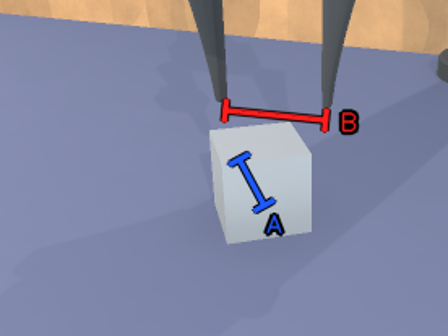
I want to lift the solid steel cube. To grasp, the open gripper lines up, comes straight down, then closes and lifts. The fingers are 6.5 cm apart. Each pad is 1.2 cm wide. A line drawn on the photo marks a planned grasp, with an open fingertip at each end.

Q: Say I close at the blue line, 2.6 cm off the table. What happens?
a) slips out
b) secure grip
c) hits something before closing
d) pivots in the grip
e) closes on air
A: b
